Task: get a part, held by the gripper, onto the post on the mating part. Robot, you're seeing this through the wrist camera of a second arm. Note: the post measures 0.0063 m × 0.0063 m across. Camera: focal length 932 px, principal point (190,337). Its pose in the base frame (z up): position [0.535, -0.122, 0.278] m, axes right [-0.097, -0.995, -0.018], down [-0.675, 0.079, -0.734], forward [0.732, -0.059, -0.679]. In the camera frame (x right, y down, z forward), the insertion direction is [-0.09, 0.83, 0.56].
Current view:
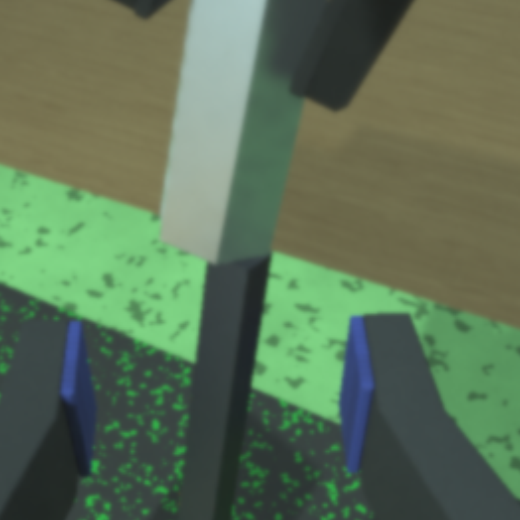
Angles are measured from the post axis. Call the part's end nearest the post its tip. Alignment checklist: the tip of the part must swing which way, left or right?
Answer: right

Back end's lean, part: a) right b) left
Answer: a

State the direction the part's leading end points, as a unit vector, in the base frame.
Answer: [-0.09, 0.17, -0.98]

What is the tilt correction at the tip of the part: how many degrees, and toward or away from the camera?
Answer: 3° toward the camera

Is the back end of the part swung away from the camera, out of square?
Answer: No

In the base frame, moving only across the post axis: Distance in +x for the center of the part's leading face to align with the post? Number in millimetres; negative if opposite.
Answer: -0.3

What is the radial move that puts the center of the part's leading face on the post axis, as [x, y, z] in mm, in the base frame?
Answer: [-0.3, -3.6, -0.4]

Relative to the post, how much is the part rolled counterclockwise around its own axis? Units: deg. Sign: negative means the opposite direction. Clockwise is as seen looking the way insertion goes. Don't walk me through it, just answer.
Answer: 5

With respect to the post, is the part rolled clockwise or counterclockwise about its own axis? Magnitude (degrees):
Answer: 5° counterclockwise

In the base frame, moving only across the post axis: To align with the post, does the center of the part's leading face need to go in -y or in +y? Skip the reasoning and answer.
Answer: -y

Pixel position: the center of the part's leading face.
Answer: (213,232)

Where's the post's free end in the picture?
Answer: (240,252)

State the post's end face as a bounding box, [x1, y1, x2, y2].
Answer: [205, 235, 274, 270]

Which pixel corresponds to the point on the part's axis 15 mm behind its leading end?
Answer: (234,121)

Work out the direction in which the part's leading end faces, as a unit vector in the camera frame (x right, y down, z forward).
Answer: [-0.14, 0.79, 0.59]

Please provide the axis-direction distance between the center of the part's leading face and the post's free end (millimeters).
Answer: 2.5

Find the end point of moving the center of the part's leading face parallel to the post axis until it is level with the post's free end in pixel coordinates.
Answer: (211,250)
